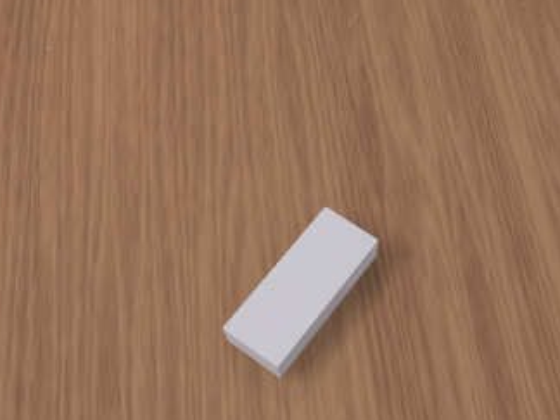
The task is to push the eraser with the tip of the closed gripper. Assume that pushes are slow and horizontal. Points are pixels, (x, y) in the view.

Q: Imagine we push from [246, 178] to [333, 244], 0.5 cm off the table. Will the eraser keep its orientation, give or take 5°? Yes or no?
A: No

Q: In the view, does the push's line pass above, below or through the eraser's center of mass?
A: Above it

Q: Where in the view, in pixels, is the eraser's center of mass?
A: [303, 290]

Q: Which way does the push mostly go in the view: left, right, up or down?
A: right
